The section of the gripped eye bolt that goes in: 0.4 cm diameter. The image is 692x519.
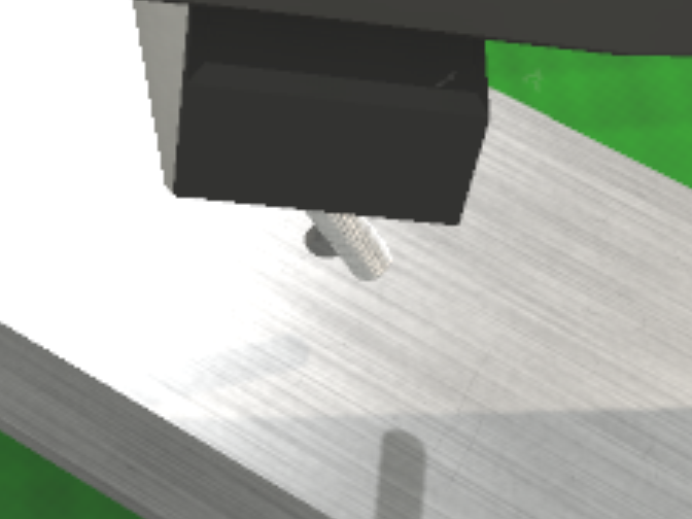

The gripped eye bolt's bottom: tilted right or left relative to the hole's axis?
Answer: Right
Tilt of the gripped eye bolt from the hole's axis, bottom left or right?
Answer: Right
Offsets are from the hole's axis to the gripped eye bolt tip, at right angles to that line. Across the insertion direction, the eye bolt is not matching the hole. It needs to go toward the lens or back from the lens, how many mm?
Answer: Back from the lens, 11.0 mm.
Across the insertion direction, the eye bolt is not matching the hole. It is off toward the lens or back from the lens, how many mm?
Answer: Toward the lens, 11.0 mm.
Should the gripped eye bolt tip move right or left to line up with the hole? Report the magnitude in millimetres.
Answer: 4.3 mm left
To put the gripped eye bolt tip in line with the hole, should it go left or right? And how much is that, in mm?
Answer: 4.3 mm left
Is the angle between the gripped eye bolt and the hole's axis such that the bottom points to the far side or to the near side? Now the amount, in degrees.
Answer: 9 deg to the far side
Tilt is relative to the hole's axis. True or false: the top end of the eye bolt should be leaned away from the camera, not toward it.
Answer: True
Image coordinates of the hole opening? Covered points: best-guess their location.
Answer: (326,239)
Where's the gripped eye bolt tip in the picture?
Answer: (371,262)
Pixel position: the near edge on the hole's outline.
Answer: (325,258)
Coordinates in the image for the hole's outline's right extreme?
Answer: (349,240)
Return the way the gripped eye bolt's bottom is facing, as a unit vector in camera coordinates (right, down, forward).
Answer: [0.31, 0.43, 0.85]
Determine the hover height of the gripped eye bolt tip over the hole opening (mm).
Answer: 12.0
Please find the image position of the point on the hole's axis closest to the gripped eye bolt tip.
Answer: (329,163)
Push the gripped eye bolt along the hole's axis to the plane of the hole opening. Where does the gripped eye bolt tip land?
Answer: (366,335)
